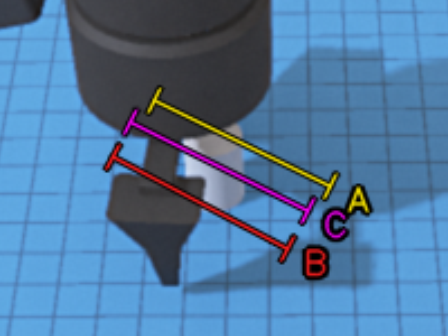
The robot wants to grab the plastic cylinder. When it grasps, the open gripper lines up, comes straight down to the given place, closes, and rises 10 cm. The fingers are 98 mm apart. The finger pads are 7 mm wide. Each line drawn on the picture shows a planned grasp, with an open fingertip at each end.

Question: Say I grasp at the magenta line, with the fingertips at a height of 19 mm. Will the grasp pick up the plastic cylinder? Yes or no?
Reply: Yes
